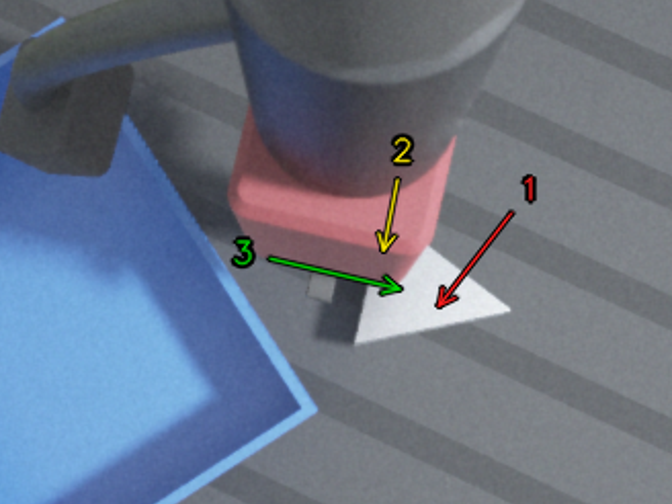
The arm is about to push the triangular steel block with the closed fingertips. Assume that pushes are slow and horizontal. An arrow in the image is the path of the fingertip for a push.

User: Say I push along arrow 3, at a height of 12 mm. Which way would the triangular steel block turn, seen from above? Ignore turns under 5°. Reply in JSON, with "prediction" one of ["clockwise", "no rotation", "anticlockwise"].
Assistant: {"prediction": "no rotation"}
